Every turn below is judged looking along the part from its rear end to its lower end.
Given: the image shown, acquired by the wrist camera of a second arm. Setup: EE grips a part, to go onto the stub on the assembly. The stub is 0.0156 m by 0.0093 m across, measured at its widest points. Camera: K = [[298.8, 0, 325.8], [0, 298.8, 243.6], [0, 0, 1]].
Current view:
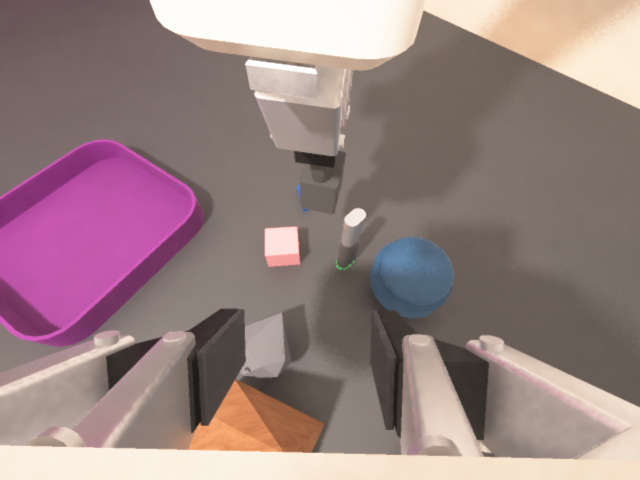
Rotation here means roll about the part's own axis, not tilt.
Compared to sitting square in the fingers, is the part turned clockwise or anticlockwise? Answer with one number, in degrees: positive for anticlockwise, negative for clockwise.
-4

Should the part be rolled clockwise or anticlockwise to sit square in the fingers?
anticlockwise
